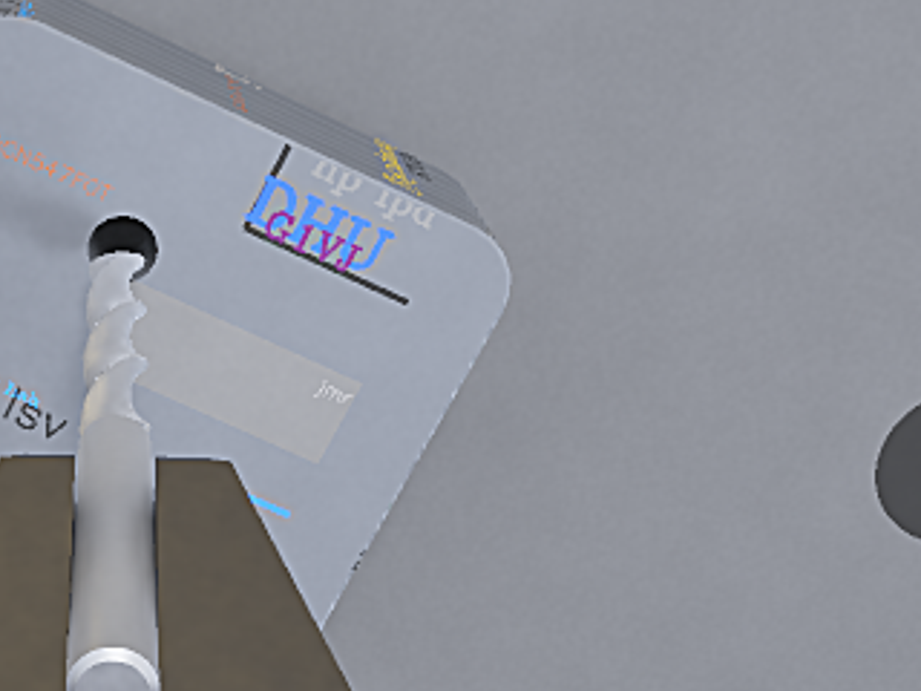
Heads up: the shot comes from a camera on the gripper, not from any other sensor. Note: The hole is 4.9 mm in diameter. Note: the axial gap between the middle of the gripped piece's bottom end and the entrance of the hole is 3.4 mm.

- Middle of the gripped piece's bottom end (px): (116, 264)
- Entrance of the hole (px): (122, 249)
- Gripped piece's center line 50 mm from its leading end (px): (113, 616)
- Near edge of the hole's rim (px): (122, 216)
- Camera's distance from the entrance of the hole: 13.6 cm
